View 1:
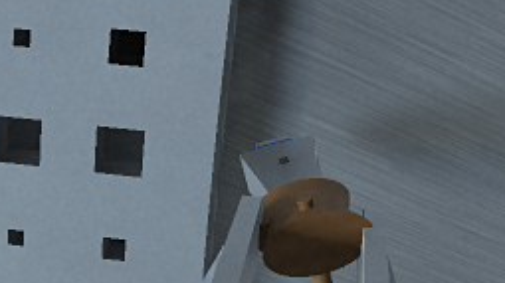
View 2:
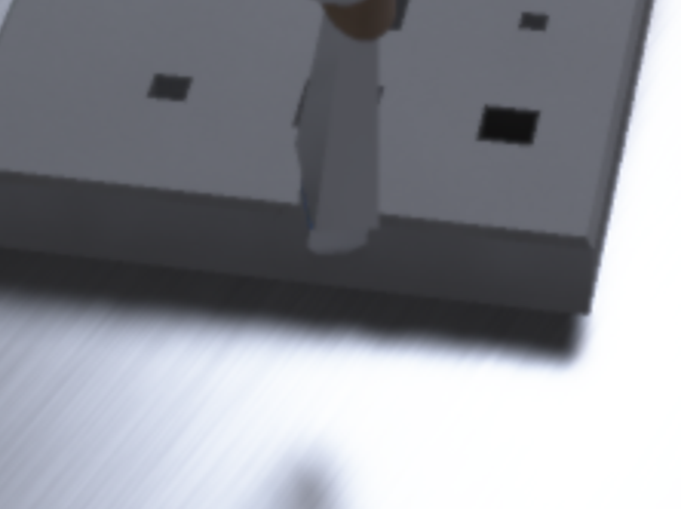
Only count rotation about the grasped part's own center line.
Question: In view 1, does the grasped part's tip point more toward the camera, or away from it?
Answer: Away
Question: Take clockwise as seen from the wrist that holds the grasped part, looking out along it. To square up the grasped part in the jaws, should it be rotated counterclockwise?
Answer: No
